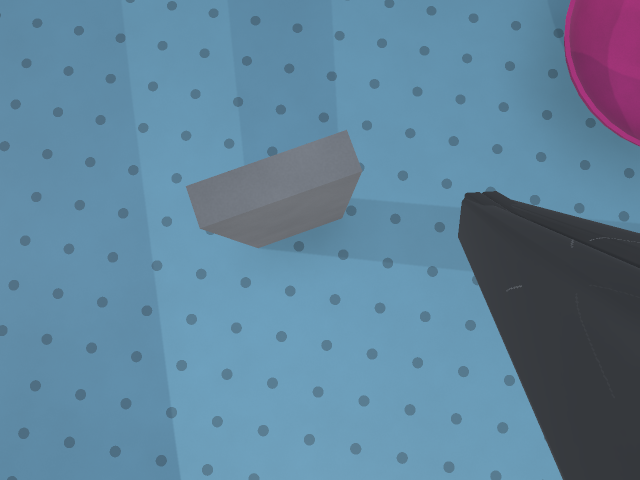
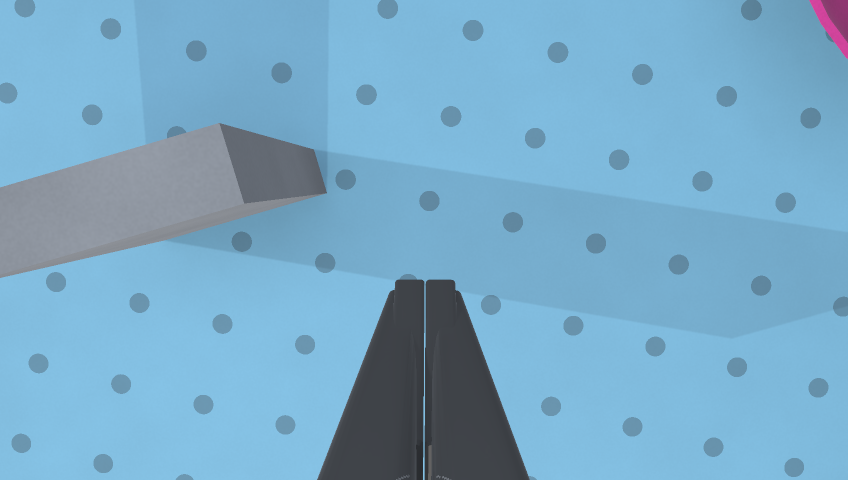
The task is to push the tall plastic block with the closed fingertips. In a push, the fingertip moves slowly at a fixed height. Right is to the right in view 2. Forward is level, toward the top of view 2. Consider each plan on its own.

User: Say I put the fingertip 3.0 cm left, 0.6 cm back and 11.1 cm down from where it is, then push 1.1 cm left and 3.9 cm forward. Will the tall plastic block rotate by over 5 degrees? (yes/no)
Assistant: yes

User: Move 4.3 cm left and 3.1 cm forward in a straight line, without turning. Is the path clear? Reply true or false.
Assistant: true
